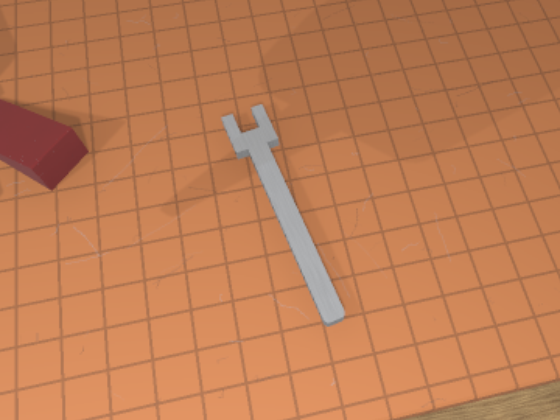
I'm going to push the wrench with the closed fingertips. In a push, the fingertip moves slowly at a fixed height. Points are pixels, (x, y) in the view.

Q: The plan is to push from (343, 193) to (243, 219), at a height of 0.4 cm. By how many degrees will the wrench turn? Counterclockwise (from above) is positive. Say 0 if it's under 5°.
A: -28
